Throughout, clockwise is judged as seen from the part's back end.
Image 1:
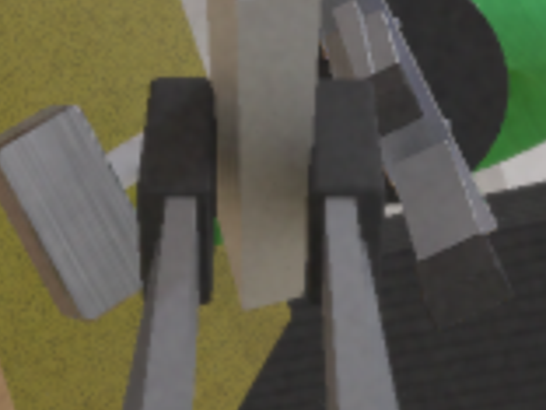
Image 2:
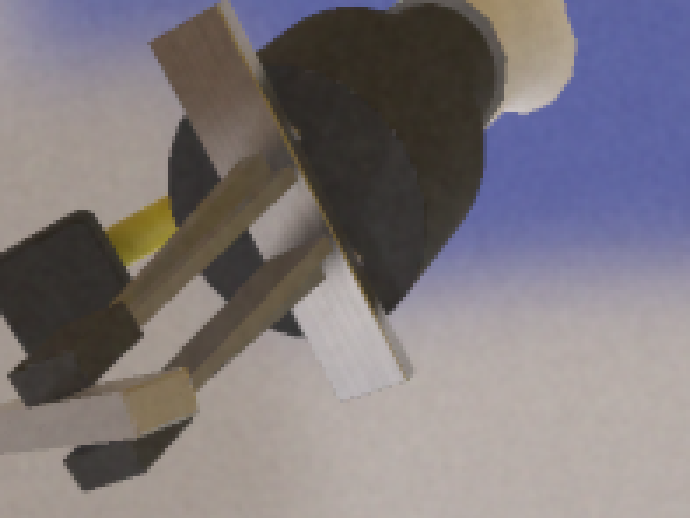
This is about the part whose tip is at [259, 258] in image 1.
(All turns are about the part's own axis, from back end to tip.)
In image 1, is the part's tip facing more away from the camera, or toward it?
away

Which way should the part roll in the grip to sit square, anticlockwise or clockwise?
clockwise

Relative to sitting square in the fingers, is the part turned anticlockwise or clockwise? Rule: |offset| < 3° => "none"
anticlockwise
